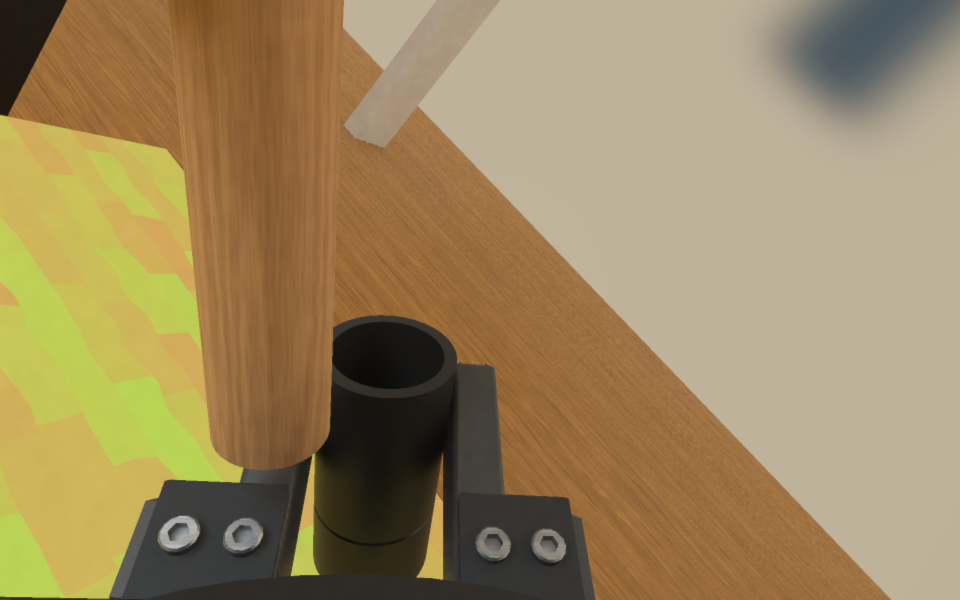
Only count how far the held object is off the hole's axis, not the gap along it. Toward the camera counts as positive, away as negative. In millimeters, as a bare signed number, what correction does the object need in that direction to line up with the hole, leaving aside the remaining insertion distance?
-20
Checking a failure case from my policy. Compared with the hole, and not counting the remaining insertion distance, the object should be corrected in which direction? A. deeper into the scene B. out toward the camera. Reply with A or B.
A
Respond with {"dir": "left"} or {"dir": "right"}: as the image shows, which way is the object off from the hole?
{"dir": "left"}
